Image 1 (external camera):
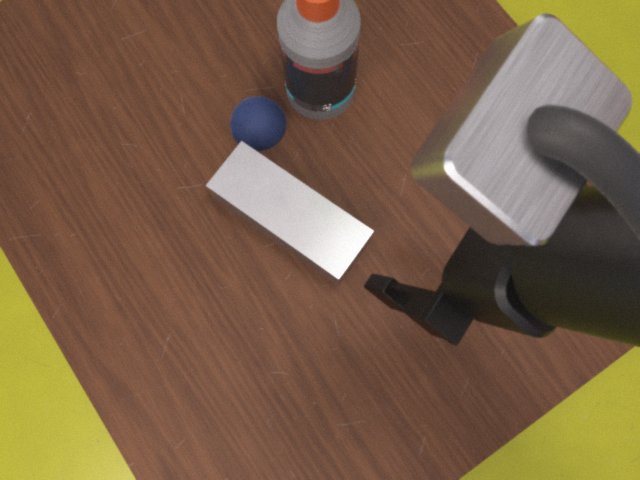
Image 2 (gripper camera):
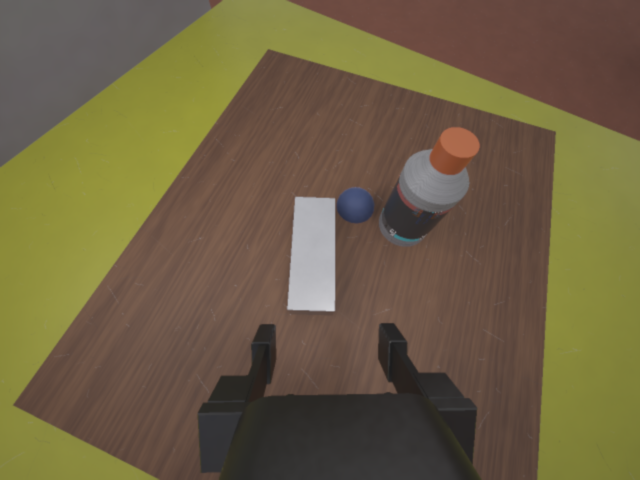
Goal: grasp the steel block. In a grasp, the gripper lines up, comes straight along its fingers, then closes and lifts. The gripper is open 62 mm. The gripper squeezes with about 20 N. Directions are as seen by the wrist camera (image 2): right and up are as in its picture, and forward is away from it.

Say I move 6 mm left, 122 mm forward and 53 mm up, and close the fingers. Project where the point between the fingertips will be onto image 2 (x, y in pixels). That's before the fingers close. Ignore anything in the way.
(319, 248)

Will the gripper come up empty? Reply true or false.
false

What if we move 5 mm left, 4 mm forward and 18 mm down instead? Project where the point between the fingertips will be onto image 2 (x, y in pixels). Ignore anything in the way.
(319, 367)

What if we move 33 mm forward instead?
(326, 325)

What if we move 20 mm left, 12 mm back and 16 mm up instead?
(293, 322)

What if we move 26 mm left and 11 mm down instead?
(285, 359)
